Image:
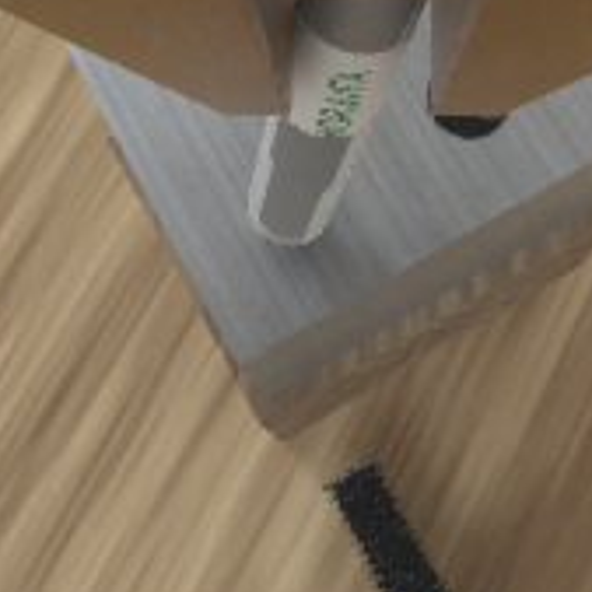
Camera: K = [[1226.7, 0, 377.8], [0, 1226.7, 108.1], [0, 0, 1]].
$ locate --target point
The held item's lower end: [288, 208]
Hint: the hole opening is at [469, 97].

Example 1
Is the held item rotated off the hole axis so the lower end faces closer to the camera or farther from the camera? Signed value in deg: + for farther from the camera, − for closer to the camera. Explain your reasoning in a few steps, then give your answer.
If it were straight, the held item would be seen about 14° from end-on
It's seen about 19° from end-on
Its back end leans 19 - 14 = 5° farther from the camera, so its lower end points closer to the camera
Answer: -5
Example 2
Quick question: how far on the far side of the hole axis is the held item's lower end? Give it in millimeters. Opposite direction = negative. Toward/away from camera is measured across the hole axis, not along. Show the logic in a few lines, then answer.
Lower end at [288, 208], hole at [469, 97]
Gap along the axis ≈ 9.2 mm
Pushed straight in, it lands at [292, 222]
Its miss has a component of 137.0 px closer to the camera
Scale that way ≈ 6.54 px/mm
Offset = 137.0 / 6.54 = 20.9 mm
Answer: -20.9
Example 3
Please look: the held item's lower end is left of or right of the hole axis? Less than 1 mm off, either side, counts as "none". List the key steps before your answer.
Lower end at [288, 208], hole at [469, 97]
Gap along the axis ≈ 9.2 mm
Pushed straight in, it lands at [292, 222]
Its miss has a component of 168.7 px left
Scale that way ≈ 6.78 px/mm
Offset = 168.7 / 6.78 = 24.9 mm
Answer: left
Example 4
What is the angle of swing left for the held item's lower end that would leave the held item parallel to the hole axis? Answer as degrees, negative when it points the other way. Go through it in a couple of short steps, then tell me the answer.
Lower end at [288, 208]
50 mm back along its center line: [340, 56]
If it were straight, that would be at [260, 93]
The difference has a component of 75.3 px right
At about 10.0 px/mm, that's 75.3 / 10.0 = 7.5 mm
Its back end leans asin(7.5 / 50) = 9° that way, so its lower end points left
Answer: -9
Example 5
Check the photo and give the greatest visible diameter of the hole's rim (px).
83 px
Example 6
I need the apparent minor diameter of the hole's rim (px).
78 px
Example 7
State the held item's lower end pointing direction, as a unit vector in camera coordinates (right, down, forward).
[-0.17, 0.38, 0.91]
